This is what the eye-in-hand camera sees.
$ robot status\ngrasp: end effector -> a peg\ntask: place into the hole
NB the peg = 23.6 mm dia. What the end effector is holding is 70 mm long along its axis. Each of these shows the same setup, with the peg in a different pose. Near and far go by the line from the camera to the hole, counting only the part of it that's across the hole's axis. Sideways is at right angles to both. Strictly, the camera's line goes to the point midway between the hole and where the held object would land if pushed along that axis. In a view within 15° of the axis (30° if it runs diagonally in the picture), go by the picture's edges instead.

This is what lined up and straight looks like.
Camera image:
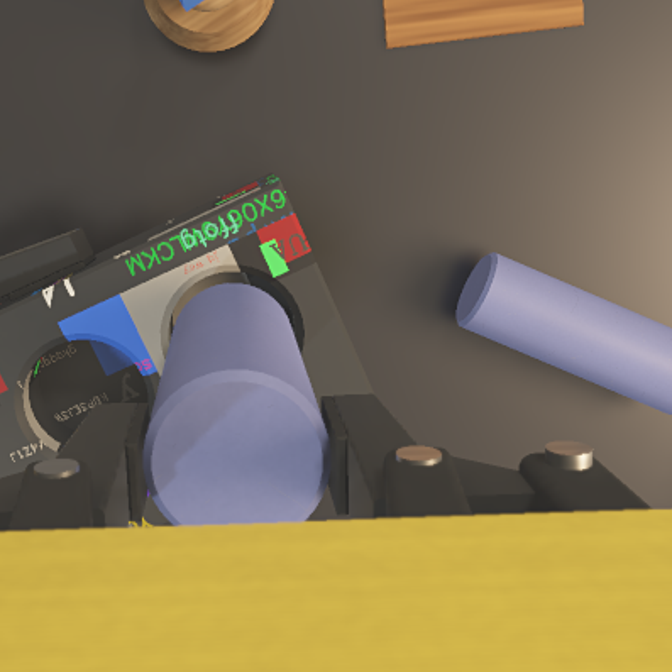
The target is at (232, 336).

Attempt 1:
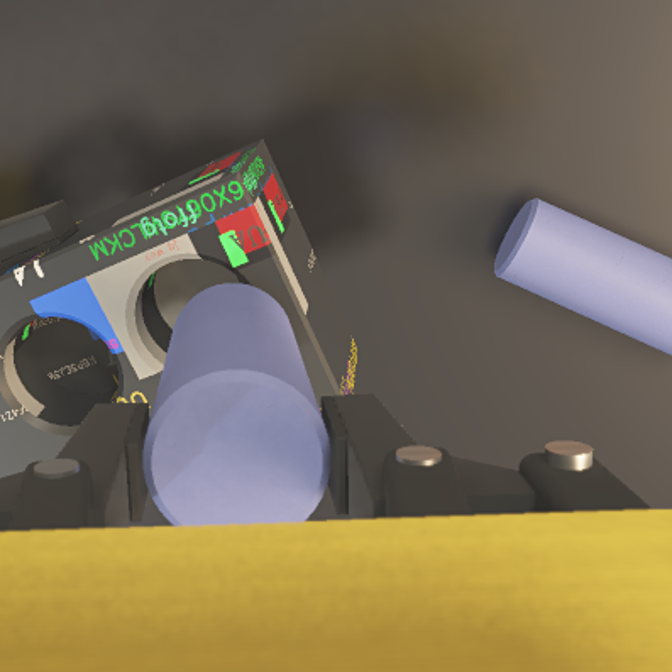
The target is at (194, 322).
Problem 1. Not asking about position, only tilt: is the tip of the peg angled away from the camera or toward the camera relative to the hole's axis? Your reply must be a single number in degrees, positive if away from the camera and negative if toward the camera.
13
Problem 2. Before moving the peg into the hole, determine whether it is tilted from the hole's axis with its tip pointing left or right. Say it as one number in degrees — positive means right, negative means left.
-5
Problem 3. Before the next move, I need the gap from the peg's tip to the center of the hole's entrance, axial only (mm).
6.5

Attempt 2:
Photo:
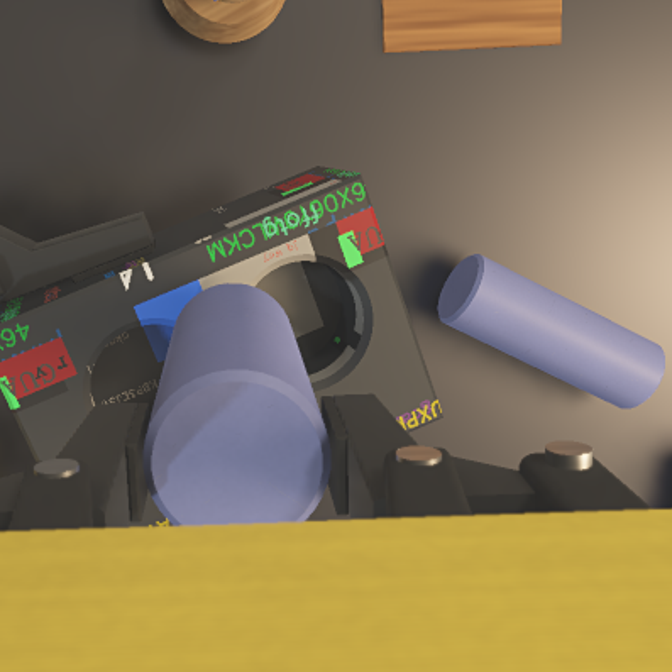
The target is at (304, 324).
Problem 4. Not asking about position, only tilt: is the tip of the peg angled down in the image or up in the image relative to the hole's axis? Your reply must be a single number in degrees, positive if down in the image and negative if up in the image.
0
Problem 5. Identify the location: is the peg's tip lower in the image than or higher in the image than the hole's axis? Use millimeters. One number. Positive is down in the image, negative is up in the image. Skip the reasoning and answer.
1.6
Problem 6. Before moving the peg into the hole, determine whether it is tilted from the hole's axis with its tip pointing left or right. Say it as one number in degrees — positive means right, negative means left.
9
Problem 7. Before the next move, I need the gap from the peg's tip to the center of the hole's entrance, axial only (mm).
6.1

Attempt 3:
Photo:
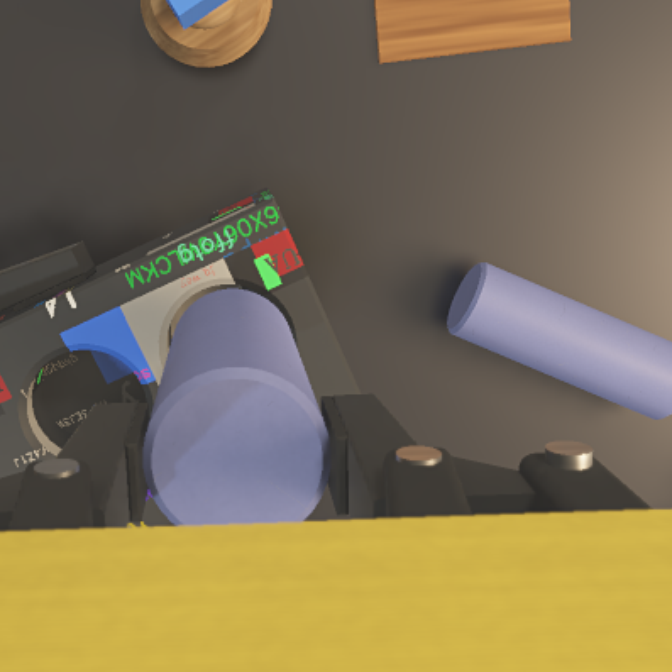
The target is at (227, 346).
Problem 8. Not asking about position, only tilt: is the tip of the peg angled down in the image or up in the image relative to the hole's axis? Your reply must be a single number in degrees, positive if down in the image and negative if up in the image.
1
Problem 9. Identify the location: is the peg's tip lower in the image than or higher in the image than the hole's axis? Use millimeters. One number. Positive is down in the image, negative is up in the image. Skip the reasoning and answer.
-2.5
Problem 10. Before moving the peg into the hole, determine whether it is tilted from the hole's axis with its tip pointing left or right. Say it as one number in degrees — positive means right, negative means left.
0
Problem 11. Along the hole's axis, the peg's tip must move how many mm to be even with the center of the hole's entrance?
Can't tell exactly from nearly end-on: about 5 to 26 mm. A side view would help.

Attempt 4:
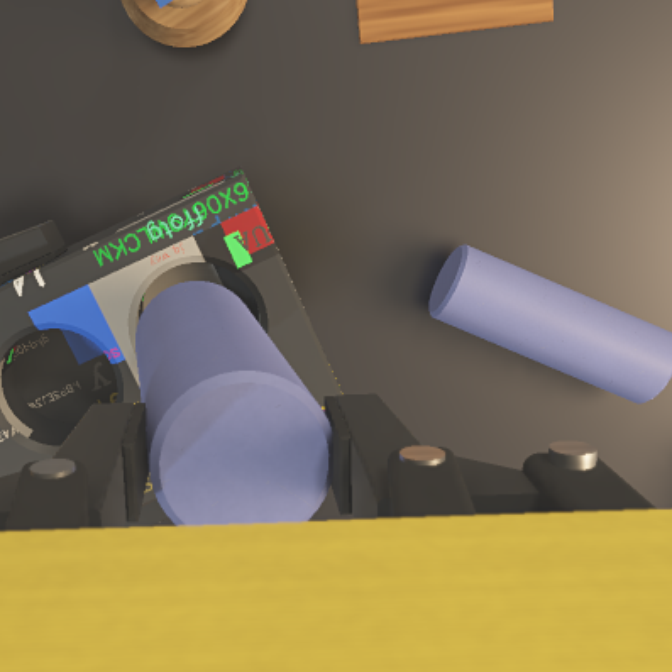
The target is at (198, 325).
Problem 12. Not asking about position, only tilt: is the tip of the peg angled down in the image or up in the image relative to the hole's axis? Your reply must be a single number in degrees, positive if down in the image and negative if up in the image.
0
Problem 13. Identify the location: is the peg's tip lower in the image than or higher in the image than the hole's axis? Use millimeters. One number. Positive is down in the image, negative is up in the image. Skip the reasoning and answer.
0.5
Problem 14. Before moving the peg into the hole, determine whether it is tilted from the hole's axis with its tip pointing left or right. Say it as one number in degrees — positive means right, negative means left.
-7
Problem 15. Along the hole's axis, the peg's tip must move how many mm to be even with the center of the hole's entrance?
Can't tell exactly from nearly end-on: about 4 to 25 mm. A side view would help.

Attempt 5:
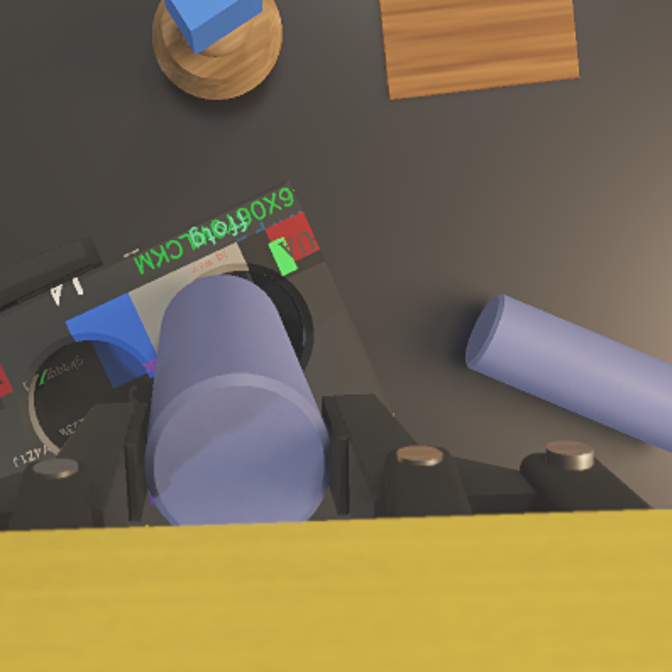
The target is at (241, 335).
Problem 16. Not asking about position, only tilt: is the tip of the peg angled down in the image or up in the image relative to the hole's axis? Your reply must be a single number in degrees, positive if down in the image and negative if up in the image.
-10
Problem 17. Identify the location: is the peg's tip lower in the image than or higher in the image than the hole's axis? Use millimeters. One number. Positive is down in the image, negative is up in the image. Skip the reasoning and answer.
-0.8
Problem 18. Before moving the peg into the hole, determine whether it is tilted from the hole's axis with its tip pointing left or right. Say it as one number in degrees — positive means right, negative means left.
-2
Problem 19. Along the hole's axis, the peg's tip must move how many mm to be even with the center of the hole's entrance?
Can't tell exactly from nearly end-on: about 0 to 16 mm. A side view would help.

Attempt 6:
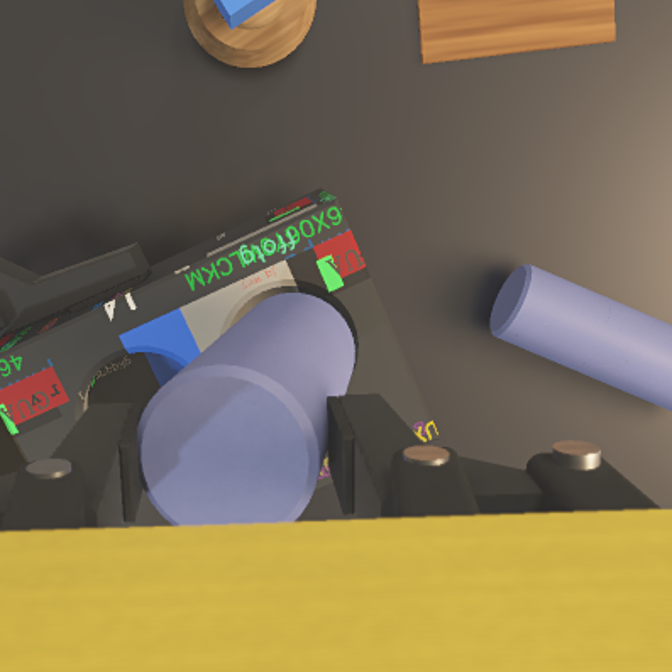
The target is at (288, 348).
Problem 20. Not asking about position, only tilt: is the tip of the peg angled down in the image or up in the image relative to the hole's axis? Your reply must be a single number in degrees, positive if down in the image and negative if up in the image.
2
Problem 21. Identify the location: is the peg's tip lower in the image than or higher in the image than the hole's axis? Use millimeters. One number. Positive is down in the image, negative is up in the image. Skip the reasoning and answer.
-1.9
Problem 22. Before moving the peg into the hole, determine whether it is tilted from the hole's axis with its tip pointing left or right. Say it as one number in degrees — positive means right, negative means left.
11
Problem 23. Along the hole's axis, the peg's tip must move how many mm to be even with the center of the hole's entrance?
Can't tell exactly from nearly end-on: about 4 to 24 mm. A side view would help.

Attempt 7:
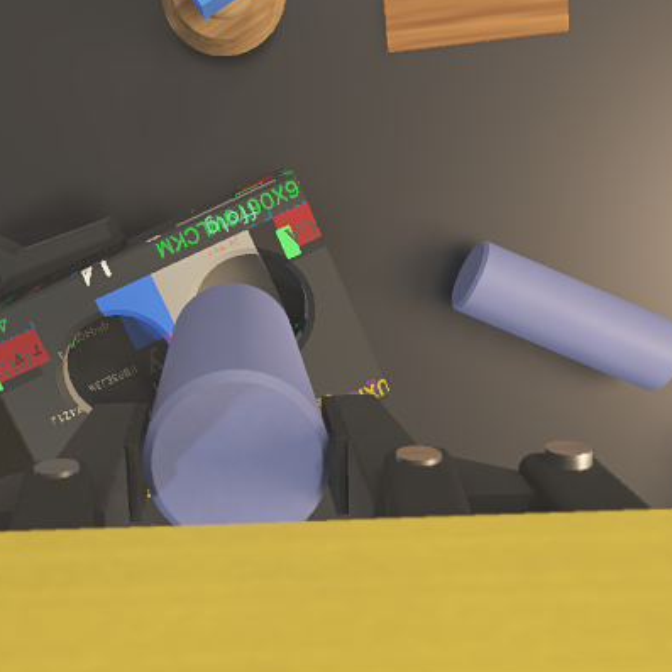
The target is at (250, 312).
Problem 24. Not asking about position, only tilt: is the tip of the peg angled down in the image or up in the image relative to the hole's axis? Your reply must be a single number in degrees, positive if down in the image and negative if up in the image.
0
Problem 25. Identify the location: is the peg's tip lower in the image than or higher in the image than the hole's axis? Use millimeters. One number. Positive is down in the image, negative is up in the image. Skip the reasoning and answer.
0.4
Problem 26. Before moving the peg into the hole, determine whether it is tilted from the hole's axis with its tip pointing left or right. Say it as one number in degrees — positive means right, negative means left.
0
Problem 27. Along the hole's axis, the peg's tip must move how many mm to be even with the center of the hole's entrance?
Can't tell exactly from nearly end-on: about 21 to 44 mm. A side view would help.
